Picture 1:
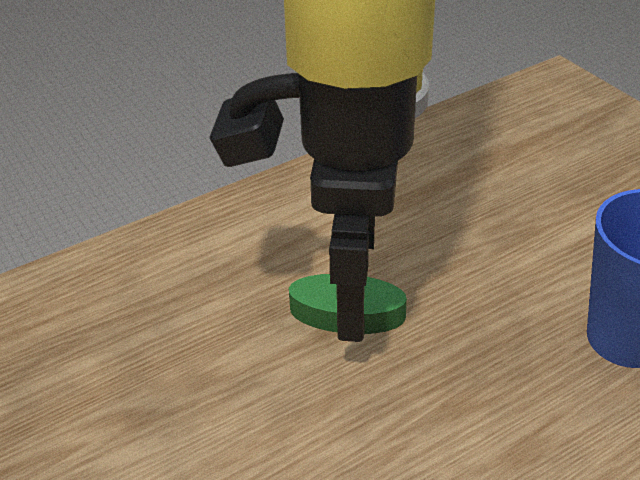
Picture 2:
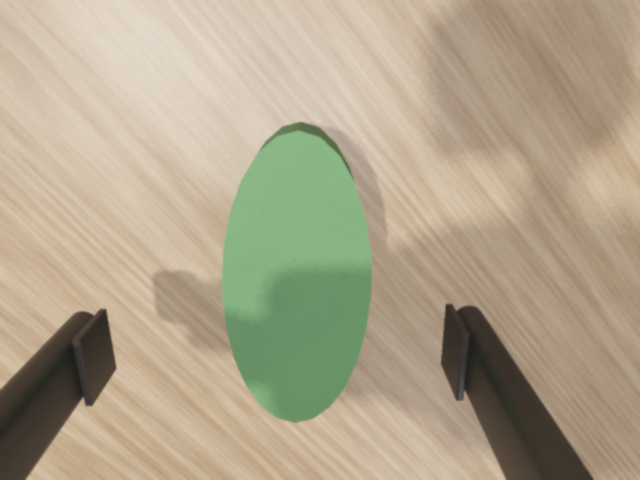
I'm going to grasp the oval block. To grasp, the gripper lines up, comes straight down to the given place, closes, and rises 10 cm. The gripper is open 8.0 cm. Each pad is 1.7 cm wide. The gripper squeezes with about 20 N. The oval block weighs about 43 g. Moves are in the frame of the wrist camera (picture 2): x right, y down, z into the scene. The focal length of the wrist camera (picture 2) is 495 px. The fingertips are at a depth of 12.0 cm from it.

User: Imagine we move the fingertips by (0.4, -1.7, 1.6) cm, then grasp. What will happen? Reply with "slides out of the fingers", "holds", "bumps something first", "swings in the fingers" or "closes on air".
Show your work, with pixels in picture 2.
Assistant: Open fingertips: (152, 264) and (442, 260)
Their height above the table: 0.8 cm
Way in: clear.
The fingers overlap it by 1.2 cm from their tips.
Width at the pads: 3.8 cm
Once gripped, the pads press on it head-on.
Weight: about 43 g
Center of mass: (297, 277), 0.4 cm horizontally from the middle of where it's gripped
The pads can hold that.
Answer: holds

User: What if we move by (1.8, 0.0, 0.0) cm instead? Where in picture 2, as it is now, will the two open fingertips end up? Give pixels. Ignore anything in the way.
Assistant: (185, 338) and (515, 333)

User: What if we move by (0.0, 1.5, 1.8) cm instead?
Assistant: (139, 380) and (426, 375)

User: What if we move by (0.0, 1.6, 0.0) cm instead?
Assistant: (112, 406) and (442, 401)

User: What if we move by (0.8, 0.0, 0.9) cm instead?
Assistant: (158, 332) and (466, 327)

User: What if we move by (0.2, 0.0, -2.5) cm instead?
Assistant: (65, 365) and (483, 359)

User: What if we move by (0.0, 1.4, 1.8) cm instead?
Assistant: (139, 378) and (426, 373)
